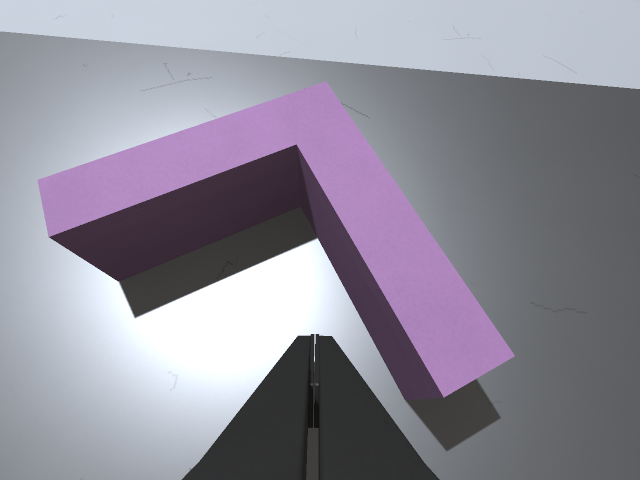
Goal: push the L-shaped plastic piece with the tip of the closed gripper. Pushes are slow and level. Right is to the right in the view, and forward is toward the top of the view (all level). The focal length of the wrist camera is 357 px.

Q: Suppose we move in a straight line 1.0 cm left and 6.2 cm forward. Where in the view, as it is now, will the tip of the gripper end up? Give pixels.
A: [284, 157]

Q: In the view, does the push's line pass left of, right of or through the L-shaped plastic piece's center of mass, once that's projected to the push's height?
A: Through it

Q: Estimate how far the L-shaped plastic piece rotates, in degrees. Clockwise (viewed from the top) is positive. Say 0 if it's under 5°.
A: 0

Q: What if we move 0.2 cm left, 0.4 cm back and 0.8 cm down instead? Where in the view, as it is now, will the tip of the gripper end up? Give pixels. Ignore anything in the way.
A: [305, 369]

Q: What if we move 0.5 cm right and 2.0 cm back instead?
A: [335, 439]
